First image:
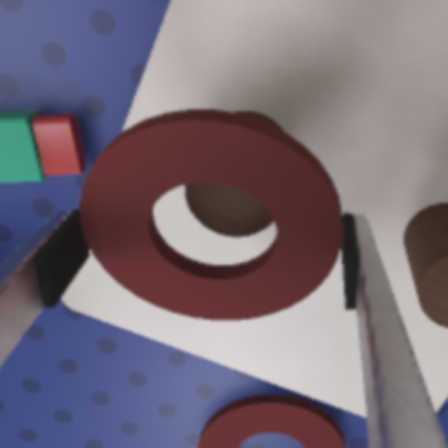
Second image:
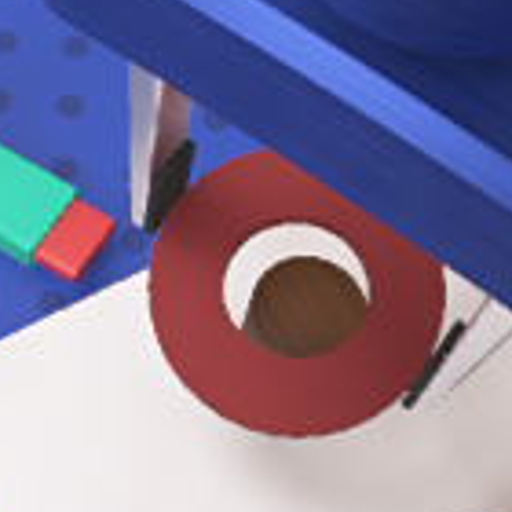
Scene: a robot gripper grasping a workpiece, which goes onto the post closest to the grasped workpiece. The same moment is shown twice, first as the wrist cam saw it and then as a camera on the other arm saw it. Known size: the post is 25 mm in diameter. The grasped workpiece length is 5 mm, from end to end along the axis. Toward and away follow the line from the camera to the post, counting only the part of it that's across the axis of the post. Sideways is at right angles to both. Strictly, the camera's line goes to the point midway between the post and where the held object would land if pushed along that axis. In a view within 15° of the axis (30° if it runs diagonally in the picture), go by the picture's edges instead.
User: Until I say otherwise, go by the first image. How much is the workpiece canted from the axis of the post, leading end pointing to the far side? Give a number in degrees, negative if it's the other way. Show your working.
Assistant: If it were straight, the workpiece would be seen about 29° from end-on
It's seen about 41° from end-on
Its back end leans 41 - 29 = 12° to the far side, so its leading end points to the near side
Answer: -12

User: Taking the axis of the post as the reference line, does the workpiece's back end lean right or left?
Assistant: Right

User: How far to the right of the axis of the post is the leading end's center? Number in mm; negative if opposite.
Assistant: -2.1

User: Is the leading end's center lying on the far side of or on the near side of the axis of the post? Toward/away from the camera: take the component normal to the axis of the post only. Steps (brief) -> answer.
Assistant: The first image: leading end at (216, 219), post at (234, 193)
The second image: leading end at (296, 293), post at (309, 309)
Let g be the gap along the axis, d the offset away from the first image's camera, and s the offset to the right in the first image
s ≈ -2.1 mm
In the first image it looks 7.2 mm out along the axis: 0.43 g + 0.9 d + 0.01 s = 7.2
In the second image it looks 1.8 mm out along the axis: 0.44 g - 0.77 d - 0.46 s = 1.8
Solving: g = 8.7 mm, d = 3.9 mm
Answer: Far side
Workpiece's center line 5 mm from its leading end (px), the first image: (213, 233)
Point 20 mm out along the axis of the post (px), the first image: (222, 231)
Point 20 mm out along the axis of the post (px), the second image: (327, 268)
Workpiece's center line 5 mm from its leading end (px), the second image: (297, 286)
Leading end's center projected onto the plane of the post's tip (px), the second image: (289, 310)
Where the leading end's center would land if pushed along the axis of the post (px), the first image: (222, 204)

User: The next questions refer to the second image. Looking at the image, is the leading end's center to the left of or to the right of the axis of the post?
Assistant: Left
